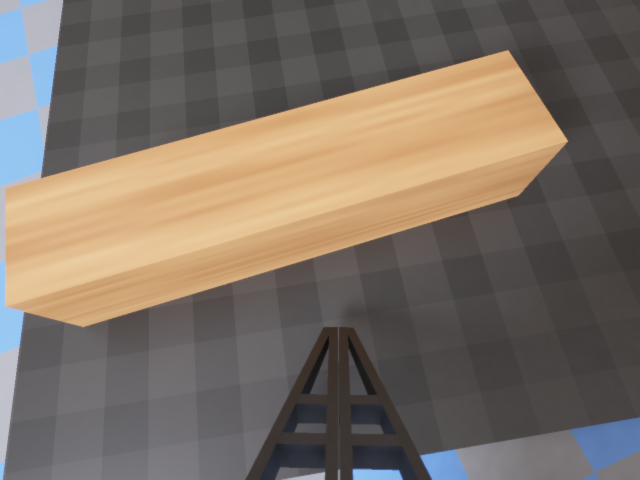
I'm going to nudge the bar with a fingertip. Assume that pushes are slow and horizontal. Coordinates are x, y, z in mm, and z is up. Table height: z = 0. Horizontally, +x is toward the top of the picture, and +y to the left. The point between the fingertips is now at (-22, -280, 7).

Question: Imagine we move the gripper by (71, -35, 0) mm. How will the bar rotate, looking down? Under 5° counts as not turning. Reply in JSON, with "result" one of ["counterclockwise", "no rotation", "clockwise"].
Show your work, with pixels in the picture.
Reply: The push goes from (338, 332) to (433, 130).
In the picture, it goes mostly up.
The center of mass is at (290, 192). Projected to the push's height, it's at (293, 205).
The push's line passes right of the center of mass.
Pushing up, right of the center of mass, turns it counterclockwise.
Answer: {"result": "counterclockwise"}

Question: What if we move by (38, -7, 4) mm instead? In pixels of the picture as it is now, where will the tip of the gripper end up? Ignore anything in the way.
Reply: (358, 209)

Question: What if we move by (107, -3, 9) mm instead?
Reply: (341, 39)

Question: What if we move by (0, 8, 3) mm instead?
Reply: (309, 332)

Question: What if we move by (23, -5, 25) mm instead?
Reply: (355, 226)
